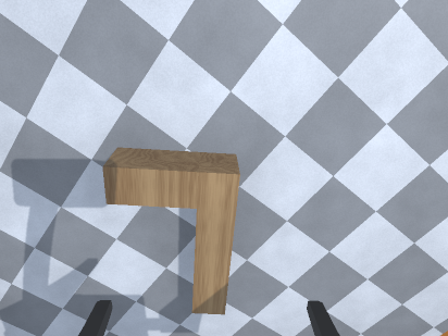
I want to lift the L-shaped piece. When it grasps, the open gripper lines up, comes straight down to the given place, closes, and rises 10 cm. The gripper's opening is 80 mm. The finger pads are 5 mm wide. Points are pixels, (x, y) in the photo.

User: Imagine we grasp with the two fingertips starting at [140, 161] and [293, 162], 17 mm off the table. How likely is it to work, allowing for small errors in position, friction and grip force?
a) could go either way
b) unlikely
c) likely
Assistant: b
